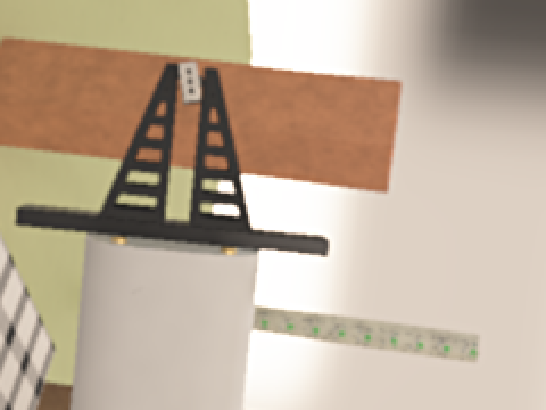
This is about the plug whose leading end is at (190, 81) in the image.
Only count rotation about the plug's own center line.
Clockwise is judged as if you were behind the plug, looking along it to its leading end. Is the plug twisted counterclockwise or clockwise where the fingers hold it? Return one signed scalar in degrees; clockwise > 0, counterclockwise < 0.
+13

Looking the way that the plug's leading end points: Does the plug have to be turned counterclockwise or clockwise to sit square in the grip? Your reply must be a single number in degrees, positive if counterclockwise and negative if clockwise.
+13

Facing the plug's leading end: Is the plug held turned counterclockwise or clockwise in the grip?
Counterclockwise

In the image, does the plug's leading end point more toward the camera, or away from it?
Toward
